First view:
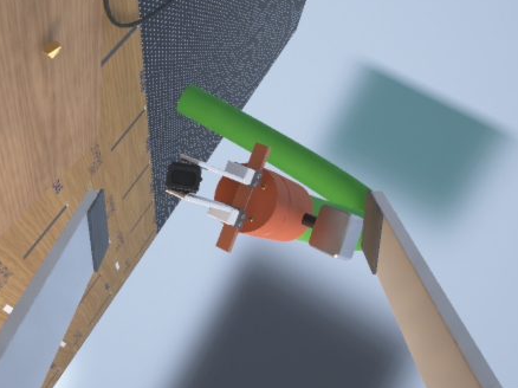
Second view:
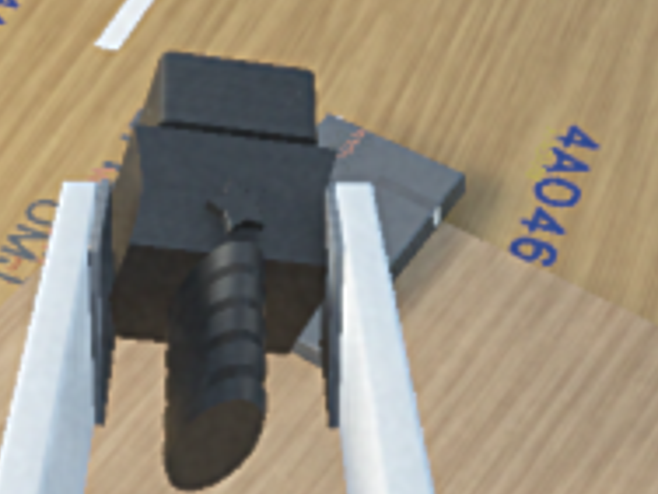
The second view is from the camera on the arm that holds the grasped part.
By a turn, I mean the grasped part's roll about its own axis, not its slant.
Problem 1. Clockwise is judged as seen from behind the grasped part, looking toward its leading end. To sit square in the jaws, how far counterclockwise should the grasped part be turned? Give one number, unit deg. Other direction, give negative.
12.8

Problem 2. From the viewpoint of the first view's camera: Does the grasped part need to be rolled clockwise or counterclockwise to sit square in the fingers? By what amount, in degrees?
12.8° clockwise

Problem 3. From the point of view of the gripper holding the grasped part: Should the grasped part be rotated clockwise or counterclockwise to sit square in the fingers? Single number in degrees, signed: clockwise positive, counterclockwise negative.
-12.8

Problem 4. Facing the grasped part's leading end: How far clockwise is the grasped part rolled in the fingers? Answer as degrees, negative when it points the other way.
-12.8

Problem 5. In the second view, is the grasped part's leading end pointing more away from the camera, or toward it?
Away
